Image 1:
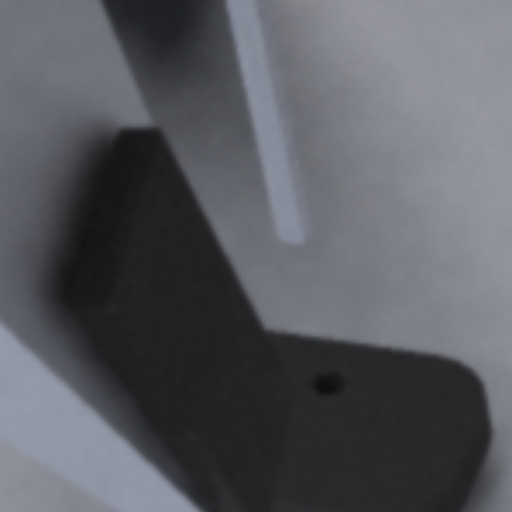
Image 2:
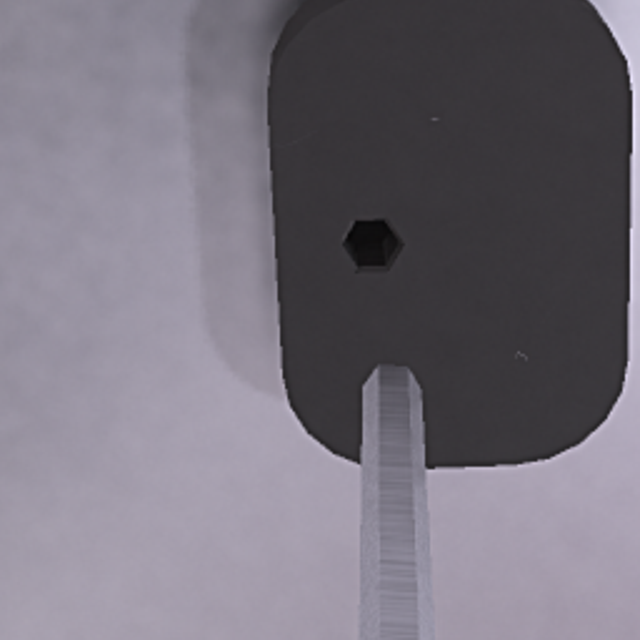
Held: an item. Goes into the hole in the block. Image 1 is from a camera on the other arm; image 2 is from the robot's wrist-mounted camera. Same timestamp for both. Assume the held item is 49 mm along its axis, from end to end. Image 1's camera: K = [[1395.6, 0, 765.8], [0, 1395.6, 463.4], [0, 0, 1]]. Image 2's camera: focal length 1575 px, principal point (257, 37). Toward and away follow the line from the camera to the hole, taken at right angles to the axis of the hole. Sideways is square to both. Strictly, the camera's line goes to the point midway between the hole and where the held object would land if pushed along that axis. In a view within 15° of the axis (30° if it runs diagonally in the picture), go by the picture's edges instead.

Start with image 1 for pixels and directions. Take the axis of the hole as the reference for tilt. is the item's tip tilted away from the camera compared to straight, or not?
no
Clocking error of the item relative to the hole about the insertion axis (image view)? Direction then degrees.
CW 5 deg
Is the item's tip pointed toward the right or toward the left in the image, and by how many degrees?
Toward the left, 3°
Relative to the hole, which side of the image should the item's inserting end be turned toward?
Right
